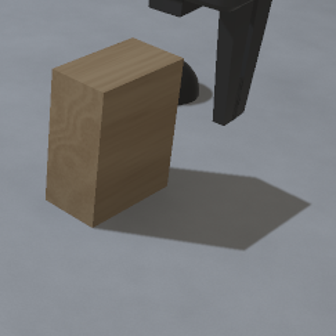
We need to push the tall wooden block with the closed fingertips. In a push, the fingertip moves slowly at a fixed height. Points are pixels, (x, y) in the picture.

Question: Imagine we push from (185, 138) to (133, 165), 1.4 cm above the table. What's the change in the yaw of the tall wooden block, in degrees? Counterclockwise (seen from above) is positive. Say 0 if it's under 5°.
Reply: -10
